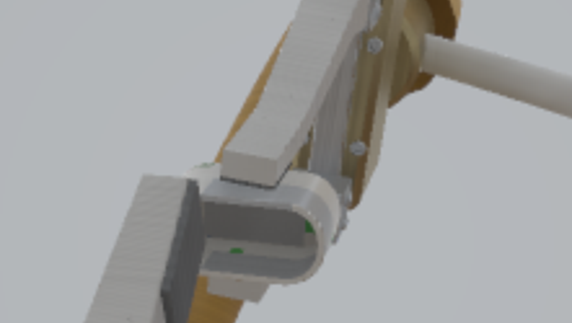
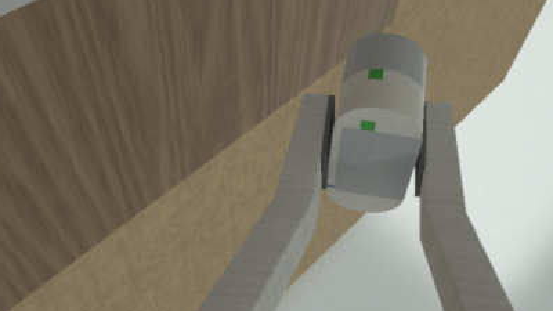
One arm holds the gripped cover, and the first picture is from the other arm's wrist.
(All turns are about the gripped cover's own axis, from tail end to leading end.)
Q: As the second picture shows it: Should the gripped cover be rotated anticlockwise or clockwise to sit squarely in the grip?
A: anticlockwise
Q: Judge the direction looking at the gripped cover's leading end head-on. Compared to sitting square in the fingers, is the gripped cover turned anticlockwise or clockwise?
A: anticlockwise
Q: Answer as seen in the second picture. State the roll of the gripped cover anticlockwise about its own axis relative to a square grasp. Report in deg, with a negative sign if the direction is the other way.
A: -5
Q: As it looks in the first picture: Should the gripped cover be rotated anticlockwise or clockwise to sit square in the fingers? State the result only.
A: clockwise
